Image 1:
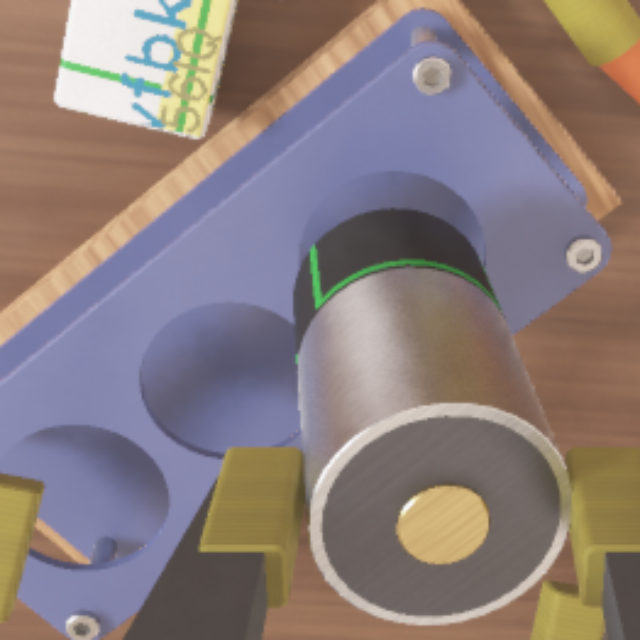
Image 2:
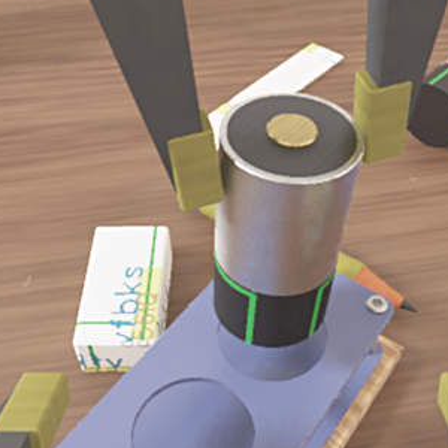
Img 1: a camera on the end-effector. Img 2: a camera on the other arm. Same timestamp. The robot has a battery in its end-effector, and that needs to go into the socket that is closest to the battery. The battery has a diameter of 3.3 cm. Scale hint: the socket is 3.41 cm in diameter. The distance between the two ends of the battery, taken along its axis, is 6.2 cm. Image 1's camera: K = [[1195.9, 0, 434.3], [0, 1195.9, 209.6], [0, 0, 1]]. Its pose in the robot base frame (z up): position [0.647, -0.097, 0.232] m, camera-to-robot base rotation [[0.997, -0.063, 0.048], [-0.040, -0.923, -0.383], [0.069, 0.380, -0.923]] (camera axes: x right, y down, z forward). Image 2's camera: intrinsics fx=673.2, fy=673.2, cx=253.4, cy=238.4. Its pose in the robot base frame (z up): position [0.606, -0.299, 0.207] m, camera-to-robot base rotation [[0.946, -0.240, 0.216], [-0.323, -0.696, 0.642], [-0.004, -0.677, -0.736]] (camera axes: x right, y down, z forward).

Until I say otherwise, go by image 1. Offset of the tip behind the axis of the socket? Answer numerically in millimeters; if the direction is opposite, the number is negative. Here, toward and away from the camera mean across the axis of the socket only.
-0.4
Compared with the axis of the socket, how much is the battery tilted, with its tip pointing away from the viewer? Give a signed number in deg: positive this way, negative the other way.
-1
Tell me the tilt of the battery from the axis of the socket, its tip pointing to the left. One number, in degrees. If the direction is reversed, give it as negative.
4
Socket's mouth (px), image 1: [393, 258]
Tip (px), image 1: [390, 297]
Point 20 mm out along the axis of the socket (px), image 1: [397, 308]
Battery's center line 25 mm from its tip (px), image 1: [408, 372]
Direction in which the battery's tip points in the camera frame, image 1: [-0.14, -0.38, 0.91]
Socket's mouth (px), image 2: [272, 333]
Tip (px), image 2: [269, 301]
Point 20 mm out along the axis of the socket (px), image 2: [273, 293]
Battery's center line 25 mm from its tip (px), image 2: [277, 242]
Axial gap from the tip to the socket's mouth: 16.2 mm
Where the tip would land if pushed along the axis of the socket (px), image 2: [269, 333]
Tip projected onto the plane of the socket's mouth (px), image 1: [387, 257]
